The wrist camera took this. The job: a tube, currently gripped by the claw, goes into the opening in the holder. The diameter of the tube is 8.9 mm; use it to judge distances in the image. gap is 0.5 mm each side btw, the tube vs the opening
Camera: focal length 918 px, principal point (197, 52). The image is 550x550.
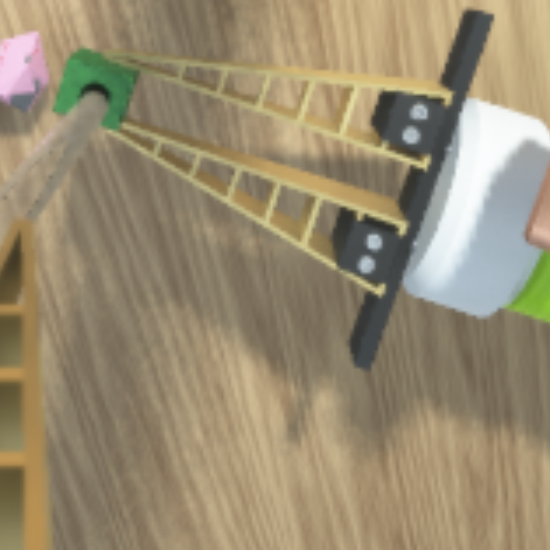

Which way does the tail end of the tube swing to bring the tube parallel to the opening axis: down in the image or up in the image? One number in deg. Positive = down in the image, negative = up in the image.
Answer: 0

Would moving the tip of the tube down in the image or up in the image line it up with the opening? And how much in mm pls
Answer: 0.8 mm down
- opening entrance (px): (95, 97)
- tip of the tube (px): (93, 106)
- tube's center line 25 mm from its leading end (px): (81, 122)

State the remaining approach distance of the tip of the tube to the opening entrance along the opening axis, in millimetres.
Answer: Can't tell exactly when looking along the axis: probably 17 to 48 mm. A side view would settle it.
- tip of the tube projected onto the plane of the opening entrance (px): (101, 95)
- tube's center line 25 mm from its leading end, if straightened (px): (81, 122)
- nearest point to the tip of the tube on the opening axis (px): (85, 109)
